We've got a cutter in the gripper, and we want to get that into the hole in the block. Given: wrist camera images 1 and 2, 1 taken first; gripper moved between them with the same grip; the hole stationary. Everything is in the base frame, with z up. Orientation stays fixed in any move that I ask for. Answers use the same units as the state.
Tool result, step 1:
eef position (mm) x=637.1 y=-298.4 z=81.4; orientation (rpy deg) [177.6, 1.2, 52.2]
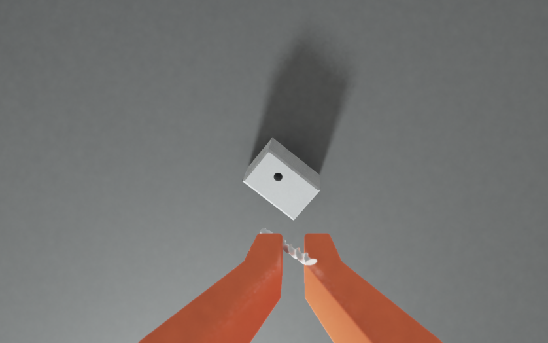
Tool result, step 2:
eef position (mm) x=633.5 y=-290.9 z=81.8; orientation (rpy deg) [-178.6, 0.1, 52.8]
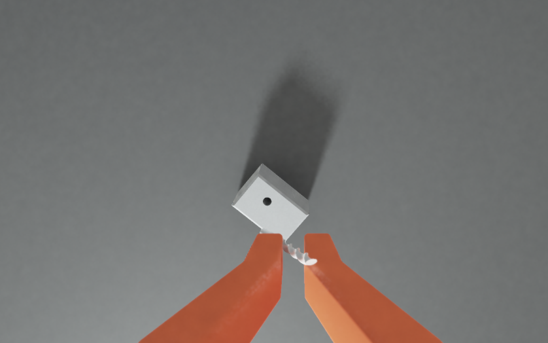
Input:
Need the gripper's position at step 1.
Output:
x=637.1 y=-298.4 z=81.4
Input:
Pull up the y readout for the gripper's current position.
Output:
-290.9 mm
